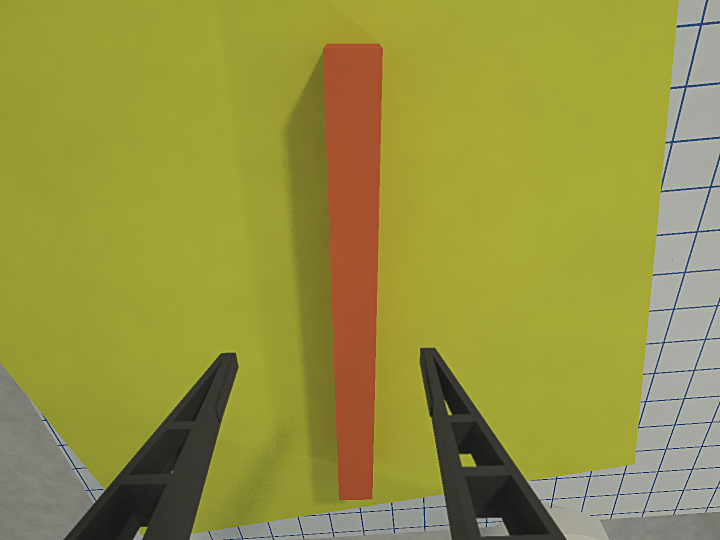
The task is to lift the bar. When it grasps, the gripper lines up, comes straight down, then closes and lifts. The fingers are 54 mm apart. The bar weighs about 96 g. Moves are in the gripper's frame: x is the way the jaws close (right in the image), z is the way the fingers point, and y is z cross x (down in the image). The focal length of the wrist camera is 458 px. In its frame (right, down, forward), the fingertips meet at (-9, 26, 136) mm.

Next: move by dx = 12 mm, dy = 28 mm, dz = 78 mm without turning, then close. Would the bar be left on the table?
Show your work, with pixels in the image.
Open fingertips: (308, 295) and (422, 292)
Their height above the table: 3 mm
Way in: clear.
The fingers overlap it by 21 mm from their tips.
Width at the pads: 18 mm
Once gripped, the pads press on it head-on.
Weight: about 96 g
Center of mass: (354, 322), 10 mm horizontally from the middle of where it's gripped
The pads can hold that.
Answer: No.

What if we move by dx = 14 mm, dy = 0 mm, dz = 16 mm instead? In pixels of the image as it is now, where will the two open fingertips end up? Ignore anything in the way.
(290, 325) and (456, 321)

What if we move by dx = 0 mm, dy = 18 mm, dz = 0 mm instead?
(246, 404) and (417, 399)

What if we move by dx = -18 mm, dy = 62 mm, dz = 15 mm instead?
(225, 456) and (363, 453)

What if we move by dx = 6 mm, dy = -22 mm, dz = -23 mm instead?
(227, 353) and (463, 347)
